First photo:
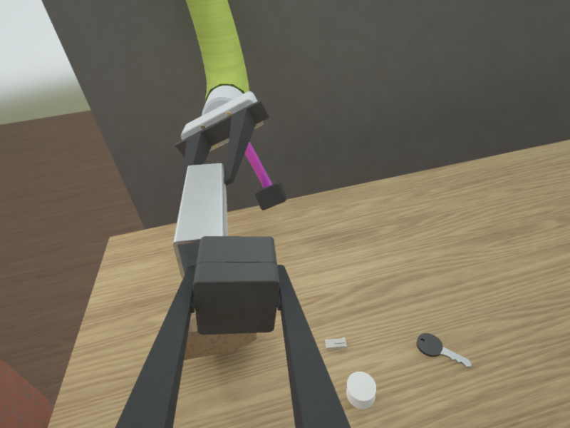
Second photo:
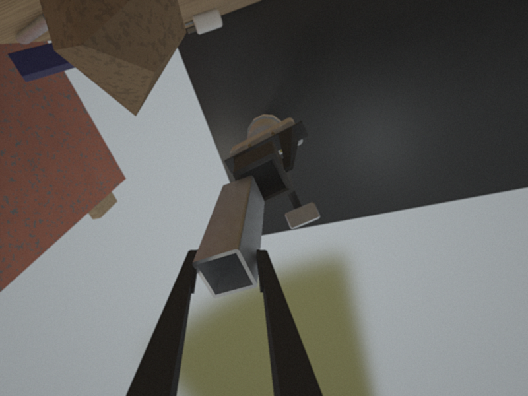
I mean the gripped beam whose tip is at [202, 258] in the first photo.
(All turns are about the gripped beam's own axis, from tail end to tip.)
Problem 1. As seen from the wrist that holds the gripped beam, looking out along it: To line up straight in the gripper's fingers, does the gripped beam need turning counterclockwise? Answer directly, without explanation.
no
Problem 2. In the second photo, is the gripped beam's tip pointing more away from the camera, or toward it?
away
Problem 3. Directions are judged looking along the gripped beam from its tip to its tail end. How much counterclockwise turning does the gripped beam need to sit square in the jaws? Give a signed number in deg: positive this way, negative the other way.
26
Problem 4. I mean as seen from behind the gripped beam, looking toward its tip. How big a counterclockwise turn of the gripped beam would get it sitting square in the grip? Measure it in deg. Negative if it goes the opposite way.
-26
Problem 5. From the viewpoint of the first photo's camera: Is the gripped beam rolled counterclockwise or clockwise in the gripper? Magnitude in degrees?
clockwise, 26°
